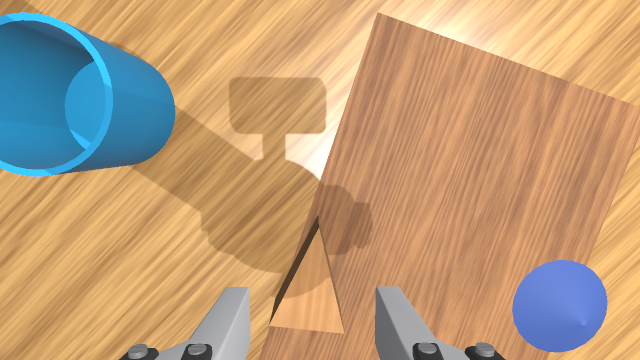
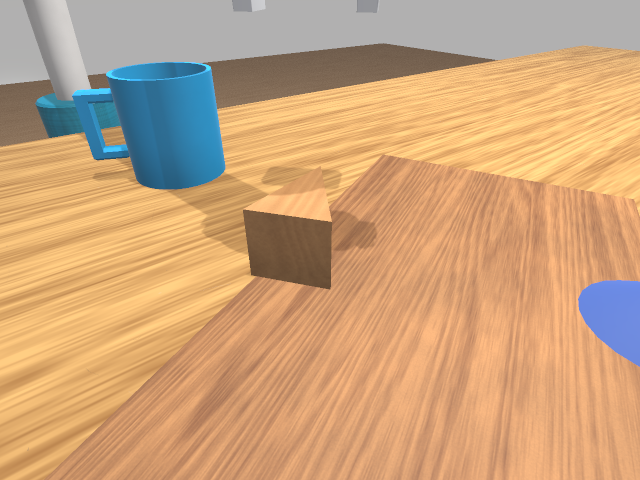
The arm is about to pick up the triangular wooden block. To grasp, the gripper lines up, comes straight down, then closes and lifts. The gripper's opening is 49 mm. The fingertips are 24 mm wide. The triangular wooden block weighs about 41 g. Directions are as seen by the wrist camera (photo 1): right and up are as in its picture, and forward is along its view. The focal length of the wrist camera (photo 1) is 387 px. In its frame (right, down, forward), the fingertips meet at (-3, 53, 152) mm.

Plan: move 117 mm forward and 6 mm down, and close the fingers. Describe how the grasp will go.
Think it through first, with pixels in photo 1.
Open fingertips: (281, 265) and (351, 265)
Their height above the table: 15 mm
Way in: clear.
The fingers overlap it by 29 mm from their tips.
Width at the pads: 32 mm
Once gripped, the pads press on it about 20° from head-on.
Weight: about 41 g
Center of mass: (310, 283), 10 mm horizontally from the middle of where it's gripped
The pads can hold that.
Answer: It's held firmly, and lifts cleanly.
